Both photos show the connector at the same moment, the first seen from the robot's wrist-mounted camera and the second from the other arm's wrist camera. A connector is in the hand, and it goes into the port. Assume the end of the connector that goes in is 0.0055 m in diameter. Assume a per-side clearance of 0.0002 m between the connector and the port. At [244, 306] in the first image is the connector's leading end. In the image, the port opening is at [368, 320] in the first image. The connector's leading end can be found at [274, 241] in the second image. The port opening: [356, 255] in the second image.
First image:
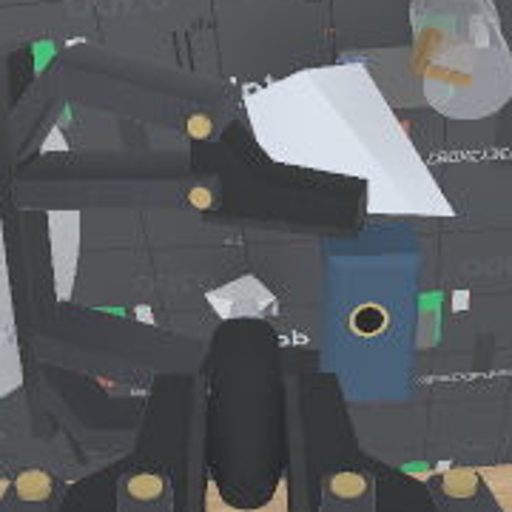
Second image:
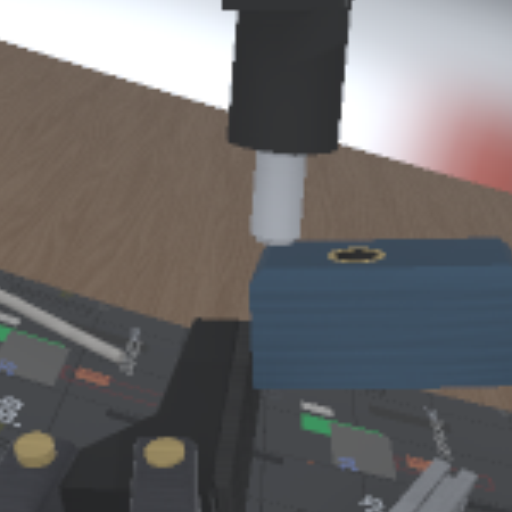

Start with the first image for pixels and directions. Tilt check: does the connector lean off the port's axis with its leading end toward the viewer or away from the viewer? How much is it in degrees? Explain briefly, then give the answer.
Leading end at [244, 306]
30 mm back along its center line: [246, 418]
If it were straight, that would be at [245, 402]
The difference has a component of 16.3 px away from the viewer
At about 5.04 px/mm, that's 16.3 / 5.04 = 3.2 mm
Its back end leans asin(3.2 / 30) = 6° that way, so its leading end points toward the viewer
Answer: Toward, 6°
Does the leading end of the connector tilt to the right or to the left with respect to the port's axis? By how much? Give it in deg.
Right, 1°
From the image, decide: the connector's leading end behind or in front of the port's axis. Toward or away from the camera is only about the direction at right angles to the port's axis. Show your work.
The first image: leading end at [244, 306], port at [368, 320]
The second image: leading end at [274, 241], port at [356, 255]
Let g be the gap along the axis, d the offset away from the first image's camera, and s the offset to the right in the first image
s ≈ -23.1 mm
In the first image it looks -7.4 mm out along the axis: 0.53 g + 0.84 d + 0.1 s = -7.4
In the second image it looks 1.7 mm out along the axis: 0.97 g + 0.02 d + 0.25 s = 1.7
Solving: g = 7.9 mm, d = -11.1 mm
Answer: In front
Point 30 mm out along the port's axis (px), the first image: [389, 410]
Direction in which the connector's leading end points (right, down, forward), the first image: [-0.03, -0.45, 0.89]
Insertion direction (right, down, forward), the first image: [-0.02, -0.36, 0.93]
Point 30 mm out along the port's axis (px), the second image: [352, 29]
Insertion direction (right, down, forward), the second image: [0.01, 1.00, 0.07]
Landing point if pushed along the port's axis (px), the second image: [276, 310]
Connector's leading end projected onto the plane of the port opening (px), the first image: [244, 285]
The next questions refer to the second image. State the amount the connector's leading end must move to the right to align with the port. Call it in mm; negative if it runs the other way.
9.9
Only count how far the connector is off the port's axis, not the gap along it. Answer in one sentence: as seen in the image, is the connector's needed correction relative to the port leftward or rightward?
Its needed correction is rightward.
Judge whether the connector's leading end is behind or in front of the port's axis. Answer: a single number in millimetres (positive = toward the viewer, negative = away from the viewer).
23.7
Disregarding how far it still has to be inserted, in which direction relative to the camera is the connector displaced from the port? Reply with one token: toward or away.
toward
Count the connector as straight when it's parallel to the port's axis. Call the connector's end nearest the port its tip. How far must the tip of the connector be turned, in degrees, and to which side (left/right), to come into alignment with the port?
6 degrees, right
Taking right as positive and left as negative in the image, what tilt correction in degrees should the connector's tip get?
6°
